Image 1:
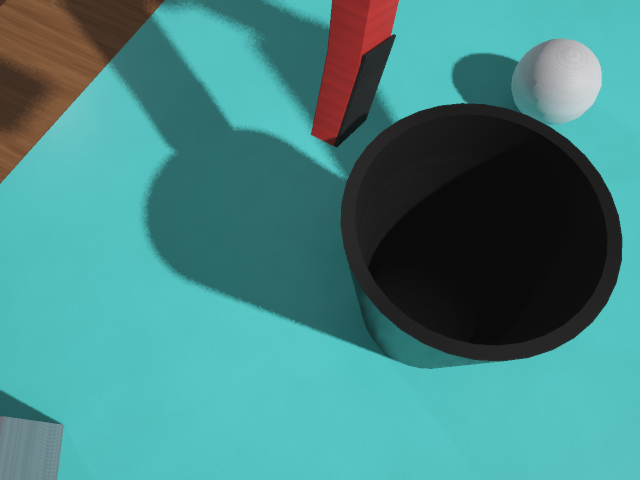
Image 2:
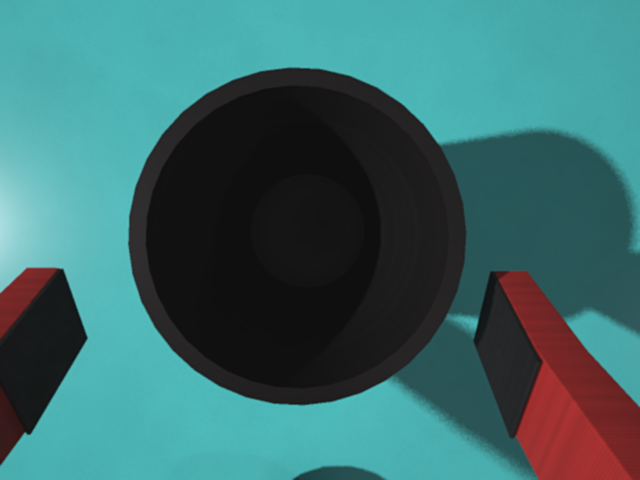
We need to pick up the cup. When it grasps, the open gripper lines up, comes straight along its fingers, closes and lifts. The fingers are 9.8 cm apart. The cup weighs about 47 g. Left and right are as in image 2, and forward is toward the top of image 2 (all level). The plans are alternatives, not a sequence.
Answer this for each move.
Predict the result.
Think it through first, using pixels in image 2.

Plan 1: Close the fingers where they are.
Open fingertips: [76, 304] and [480, 307]
Their height above the table: 5.8 cm
Way in: clear.
The fingers overlap it by 2.5 cm from their tips.
Width at the pads: 6.0 cm
Once gripped, the pads press on it about 15° from head-on.
Weight: about 47 g
Center of mass: [304, 233]
The pads can hold that.
Answer: It's held firmly, and lifts cleanly.

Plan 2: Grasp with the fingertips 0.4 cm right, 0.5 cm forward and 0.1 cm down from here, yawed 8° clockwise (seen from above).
Open fingertips: [98, 254] and [494, 314]
Their height above the table: 5.6 cm
Way in: clear.
The fingers overlap it by 2.9 cm from their tips.
Width at the pads: 6.2 cm
Once gripped, the pads press on it about 15° from head-on.
Weight: about 47 g
Center of mass: [304, 233]
The pads can hold that.
Answer: It's held firmly, and lifts cleanly.
